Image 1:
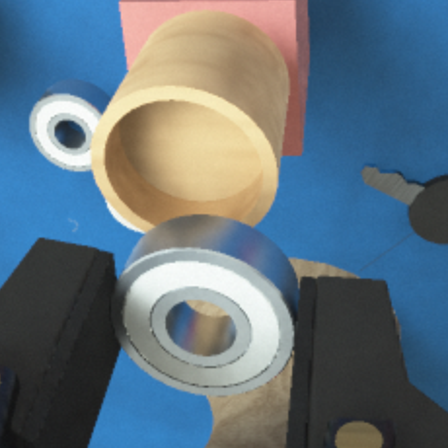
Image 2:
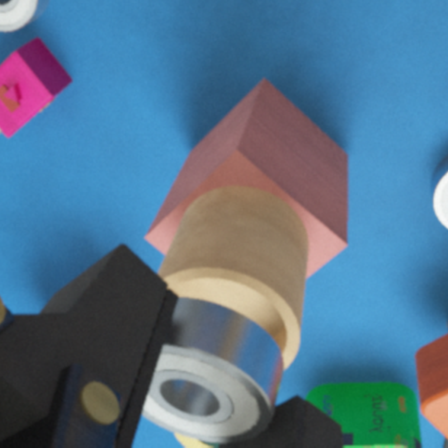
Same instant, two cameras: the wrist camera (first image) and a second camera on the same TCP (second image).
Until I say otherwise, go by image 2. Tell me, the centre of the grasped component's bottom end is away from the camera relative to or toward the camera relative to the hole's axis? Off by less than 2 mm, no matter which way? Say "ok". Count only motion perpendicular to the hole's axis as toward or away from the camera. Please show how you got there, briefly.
Image 2: leading end at [206, 351], hole at [219, 331]
Image 1: leading end at [212, 290], hole at [182, 171]
Let g be the gap along the axis, d the offset away from image 2's camera, and s the offset to the right in image 2
s ≈ -1.3 mm
In image 2 it looks 3.8 mm out along the axis: 0.68 g + 0.73 d + 0.01 s = 3.8
In image 1 it looks 14.9 mm out along the axis: 0.59 g - 0.52 d + 0.62 s = 14.9
Solving: g = 17.1 mm, d = -10.7 mm
So: Toward

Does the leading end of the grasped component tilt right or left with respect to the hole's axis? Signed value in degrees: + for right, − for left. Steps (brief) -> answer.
Leading end at [206, 351]
10 mm back along its center line: [188, 401]
If it were straight, that would be at [194, 396]
The difference has a component of 4.8 px left
At about 6.94 px/mm, that's 4.8 / 6.94 = 0.7 mm
Its rear end leans asin(0.7 / 10) = 4° that way, so its leading end points right
So: 4

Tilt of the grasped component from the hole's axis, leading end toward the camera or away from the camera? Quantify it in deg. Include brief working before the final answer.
If it were straight, the grasped component would be seen about 45° from end-on
It's seen about 54° from end-on
Its rear end leans 54 - 45 = 9° away from the camera, so its leading end points toward the camera
So: Toward, 9 deg

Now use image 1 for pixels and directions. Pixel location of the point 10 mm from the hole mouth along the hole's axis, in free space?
[169, 209]

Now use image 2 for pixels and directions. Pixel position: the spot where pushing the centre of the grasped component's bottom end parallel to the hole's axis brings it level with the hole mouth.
[224, 287]

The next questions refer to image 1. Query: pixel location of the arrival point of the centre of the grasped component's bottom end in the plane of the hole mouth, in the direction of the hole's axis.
[227, 217]

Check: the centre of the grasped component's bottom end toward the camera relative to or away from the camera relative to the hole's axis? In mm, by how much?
Away, 6.5 mm

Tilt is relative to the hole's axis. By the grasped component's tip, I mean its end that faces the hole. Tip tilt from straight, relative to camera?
9° away from the camera.
